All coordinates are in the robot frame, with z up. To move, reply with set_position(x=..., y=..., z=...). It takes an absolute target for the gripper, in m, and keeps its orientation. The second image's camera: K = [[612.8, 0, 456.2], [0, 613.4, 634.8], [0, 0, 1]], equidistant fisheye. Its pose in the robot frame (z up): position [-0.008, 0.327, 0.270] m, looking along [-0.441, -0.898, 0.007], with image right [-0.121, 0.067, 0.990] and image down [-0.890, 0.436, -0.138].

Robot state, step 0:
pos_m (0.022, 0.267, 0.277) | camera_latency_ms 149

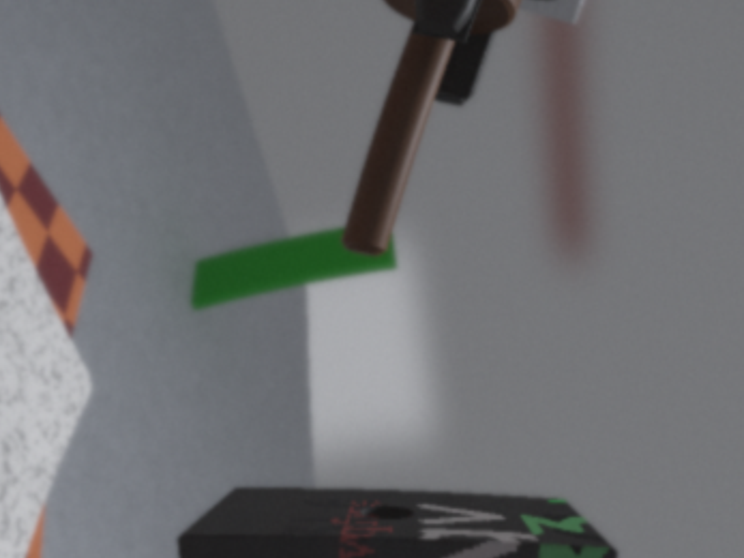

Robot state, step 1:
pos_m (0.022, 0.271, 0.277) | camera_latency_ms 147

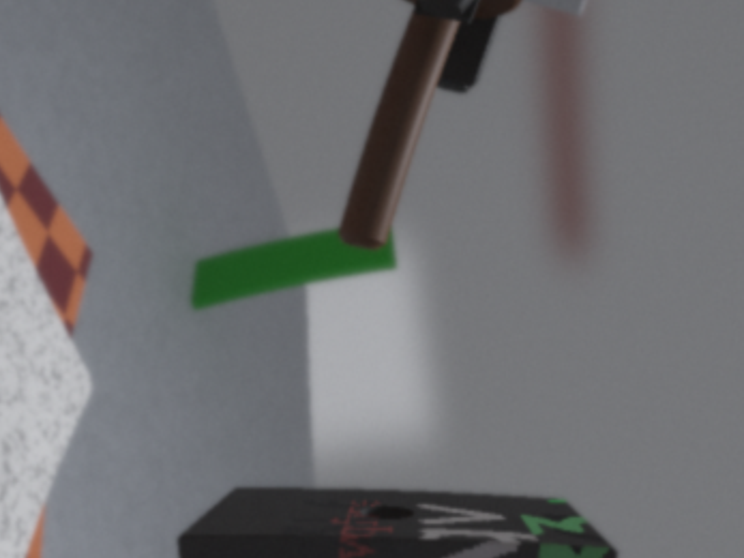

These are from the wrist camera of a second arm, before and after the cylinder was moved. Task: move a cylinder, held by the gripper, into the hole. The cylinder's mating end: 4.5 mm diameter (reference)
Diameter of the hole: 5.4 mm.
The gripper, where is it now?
(0.022, 0.271, 0.277)
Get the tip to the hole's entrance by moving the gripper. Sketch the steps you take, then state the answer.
Now at (0.022, 0.271, 0.277)
Move by (-0.026, -0.002, -0.001)
x: 0.022 - 0.026 = -0.004
y: 0.271 - 0.002 = 0.269
z: 0.277 - 0.001 = 0.276
So: set_position(x=-0.004, y=0.269, z=0.276)
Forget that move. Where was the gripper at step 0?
(0.022, 0.267, 0.277)
